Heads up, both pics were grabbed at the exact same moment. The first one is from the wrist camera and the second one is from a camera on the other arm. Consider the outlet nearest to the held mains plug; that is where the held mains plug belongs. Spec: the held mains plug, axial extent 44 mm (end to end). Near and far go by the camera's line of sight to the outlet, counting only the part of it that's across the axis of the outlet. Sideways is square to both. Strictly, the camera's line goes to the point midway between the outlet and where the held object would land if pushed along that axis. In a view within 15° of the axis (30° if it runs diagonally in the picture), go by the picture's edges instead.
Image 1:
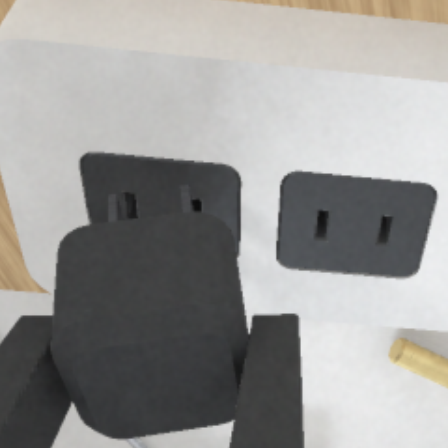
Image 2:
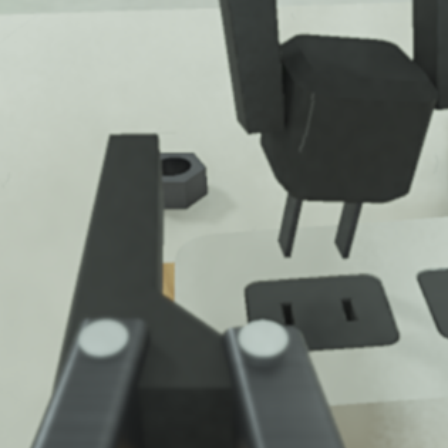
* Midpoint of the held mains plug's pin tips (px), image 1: (152, 203)
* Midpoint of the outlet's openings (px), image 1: (163, 211)
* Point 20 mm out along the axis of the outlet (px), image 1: (146, 280)
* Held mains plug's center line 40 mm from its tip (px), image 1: (160, 369)
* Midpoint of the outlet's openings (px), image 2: (318, 311)
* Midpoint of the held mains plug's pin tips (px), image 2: (312, 251)
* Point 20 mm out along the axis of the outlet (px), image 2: (319, 232)
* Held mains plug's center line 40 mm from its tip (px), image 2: (353, 76)
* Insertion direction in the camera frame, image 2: [0.06, 0.84, 0.53]
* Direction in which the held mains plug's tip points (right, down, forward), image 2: [-0.13, 0.84, 0.52]
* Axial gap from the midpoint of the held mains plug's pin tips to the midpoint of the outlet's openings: 9.2 mm
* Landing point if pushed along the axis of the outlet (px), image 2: (312, 285)
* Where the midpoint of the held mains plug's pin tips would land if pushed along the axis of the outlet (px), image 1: (160, 172)
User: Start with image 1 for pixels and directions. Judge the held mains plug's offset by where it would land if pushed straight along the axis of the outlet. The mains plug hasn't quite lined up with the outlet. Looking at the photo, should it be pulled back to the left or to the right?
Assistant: It should be pulled back to the right.
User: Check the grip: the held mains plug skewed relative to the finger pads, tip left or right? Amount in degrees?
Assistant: Left, 11°
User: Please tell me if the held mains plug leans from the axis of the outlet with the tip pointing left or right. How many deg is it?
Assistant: Left, 10°
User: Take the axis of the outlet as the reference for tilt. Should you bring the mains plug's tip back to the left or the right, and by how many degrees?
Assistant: The right, 10°
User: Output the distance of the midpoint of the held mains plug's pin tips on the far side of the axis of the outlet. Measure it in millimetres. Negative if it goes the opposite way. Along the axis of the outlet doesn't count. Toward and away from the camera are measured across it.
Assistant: -8.5
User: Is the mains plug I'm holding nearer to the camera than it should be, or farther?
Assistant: It's nearer than it should be.
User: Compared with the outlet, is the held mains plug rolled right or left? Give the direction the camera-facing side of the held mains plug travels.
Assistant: Left
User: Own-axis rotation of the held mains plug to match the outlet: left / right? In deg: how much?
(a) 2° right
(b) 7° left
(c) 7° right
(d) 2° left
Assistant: c
